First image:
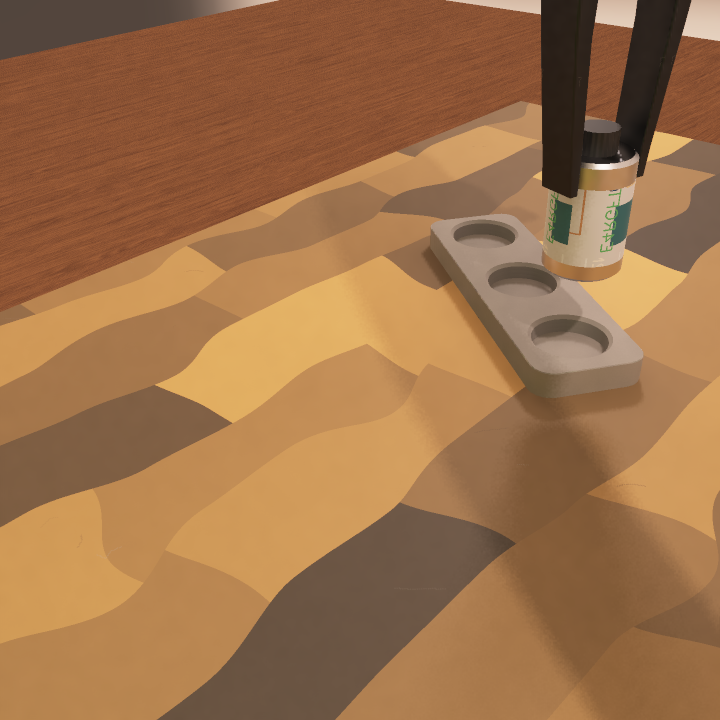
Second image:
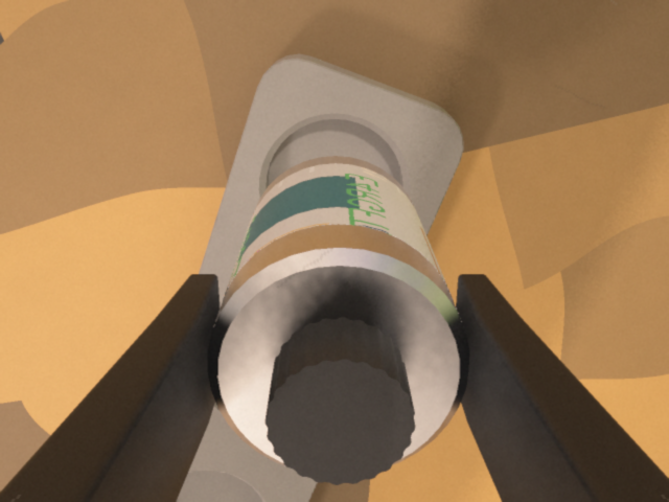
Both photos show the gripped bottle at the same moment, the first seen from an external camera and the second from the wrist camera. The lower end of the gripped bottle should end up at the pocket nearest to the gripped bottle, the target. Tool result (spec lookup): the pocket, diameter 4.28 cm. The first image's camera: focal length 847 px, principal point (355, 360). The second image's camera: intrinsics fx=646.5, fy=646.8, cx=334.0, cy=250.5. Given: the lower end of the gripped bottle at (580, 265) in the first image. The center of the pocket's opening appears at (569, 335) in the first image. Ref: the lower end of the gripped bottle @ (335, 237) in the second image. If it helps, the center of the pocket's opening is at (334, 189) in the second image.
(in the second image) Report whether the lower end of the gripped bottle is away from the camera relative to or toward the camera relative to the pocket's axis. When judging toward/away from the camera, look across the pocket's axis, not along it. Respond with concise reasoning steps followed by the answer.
The second image: leading end at (335, 237), pocket at (334, 189)
The first image: leading end at (580, 265), pocket at (569, 335)
Let g be the gap along the axis, d the offset away from the second image's camera, and s the offset to the right in the second image
s ≈ 0.0 mm
In the second image it looks 11.5 mm out along the axis: 0.27 g + 0.96 d = 11.5
In the first image it looks 37.6 mm out along the axis: 0.86 g + 0.34 d - 0.39 s = 37.6
Solving: g = 43.9 mm, d = -0.4 mm
So: toward
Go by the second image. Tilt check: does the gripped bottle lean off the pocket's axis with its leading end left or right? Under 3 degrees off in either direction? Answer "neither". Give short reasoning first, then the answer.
Leading end at (335, 237)
50 mm back along its center line: (337, 336)
If it were straight, that would be at (335, 336)
The difference has a component of 2.1 px right
At about 5.78 px/mm, that's 2.1 / 5.78 = 0.4 mm
Its rear end leans asin(0.4 / 50) = 0° that way
So: neither
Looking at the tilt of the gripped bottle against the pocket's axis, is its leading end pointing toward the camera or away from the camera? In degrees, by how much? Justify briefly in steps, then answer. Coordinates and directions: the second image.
Leading end at (335, 237)
50 mm back along its center line: (337, 336)
If it were straight, that would be at (335, 336)
The difference has a component of 0.2 px toward the camera
At about 5.11 px/mm, that's 0.2 / 5.11 = 0.0 mm
Its rear end leans asin(0.0 / 50) = 0° that way
So: 0 degrees
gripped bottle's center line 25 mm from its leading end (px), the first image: (586, 221)
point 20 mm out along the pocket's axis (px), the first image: (574, 304)
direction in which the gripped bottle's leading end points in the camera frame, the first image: [0.03, 0.83, 0.55]
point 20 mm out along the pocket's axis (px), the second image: (334, 209)
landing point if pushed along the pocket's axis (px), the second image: (334, 187)
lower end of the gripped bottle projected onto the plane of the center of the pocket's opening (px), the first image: (570, 336)
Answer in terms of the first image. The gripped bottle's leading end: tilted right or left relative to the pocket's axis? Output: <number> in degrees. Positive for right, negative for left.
0
